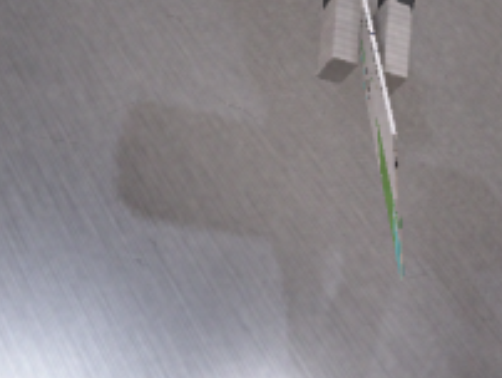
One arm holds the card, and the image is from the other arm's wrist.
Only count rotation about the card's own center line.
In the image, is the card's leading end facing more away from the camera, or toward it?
toward

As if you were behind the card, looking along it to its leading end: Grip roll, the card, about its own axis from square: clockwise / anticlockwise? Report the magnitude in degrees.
clockwise, 23.8°

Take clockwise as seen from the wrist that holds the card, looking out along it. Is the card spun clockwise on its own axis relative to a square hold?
yes

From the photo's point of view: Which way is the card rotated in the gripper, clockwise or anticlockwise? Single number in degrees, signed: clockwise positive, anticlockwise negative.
-23.8
